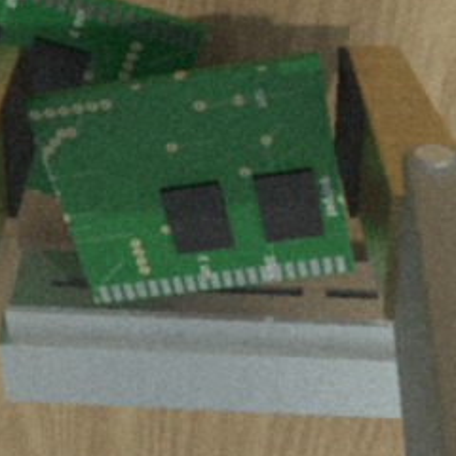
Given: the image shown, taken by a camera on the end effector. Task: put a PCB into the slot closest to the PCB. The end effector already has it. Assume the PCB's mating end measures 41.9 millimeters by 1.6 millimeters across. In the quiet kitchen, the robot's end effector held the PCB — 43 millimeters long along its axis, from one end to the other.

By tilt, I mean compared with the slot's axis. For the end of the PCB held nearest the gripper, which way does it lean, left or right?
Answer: left
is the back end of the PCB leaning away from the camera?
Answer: yes
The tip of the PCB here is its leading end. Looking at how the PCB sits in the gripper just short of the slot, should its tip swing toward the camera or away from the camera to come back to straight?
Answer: Its tip should swing 2° away from the camera.
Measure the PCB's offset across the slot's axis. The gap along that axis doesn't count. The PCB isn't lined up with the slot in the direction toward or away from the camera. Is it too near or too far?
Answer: Too near
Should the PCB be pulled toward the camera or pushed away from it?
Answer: pushed
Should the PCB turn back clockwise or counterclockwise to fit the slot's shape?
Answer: clockwise
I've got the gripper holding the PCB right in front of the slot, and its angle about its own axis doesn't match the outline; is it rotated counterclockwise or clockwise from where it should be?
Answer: It's rotated 3° counterclockwise from where it should be.
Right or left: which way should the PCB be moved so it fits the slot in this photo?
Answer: left
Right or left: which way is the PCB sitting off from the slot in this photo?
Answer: right
